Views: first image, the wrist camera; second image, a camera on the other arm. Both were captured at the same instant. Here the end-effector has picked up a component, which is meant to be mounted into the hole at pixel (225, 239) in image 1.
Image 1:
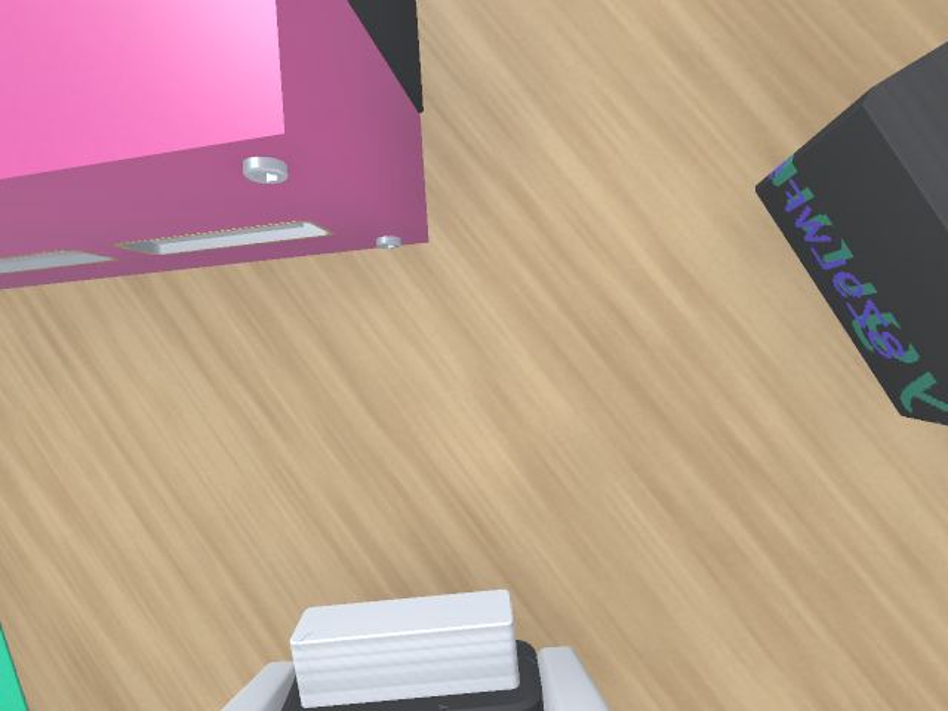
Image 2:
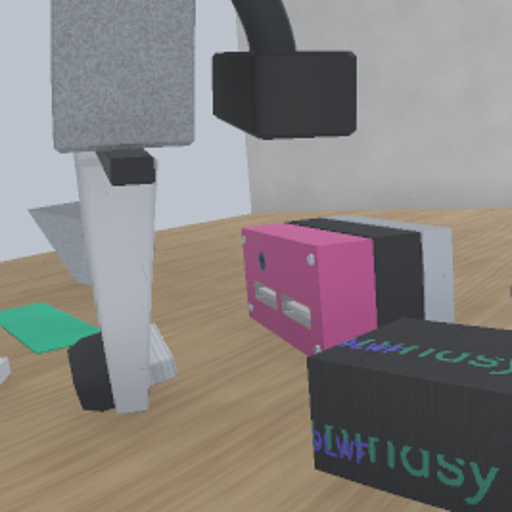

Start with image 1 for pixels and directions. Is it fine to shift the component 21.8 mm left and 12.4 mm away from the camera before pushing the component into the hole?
Not yet. Swing the component's rear end 5° left and 9° toward the camera, pivoting on its leading end. Roll it 10° counterclockwise, as seen from its rear end. Then make that move, and push it straight in.
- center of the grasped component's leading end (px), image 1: (403, 614)
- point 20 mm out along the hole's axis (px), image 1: (233, 368)
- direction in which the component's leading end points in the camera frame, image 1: [-0.10, -0.98, -0.17]
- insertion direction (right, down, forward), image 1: [-0.07, -1.00, -0.01]
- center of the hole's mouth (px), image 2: (295, 310)
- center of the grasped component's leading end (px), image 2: (165, 348)
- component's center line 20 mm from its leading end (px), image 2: (111, 366)
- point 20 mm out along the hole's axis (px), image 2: (248, 318)
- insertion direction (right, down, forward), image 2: [0.94, -0.13, 0.32]
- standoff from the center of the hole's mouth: 57.5 mm
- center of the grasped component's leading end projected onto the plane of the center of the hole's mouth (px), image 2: (319, 322)
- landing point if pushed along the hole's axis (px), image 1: (377, 220)

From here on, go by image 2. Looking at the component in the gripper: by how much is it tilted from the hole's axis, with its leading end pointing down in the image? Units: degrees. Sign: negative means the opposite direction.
-10
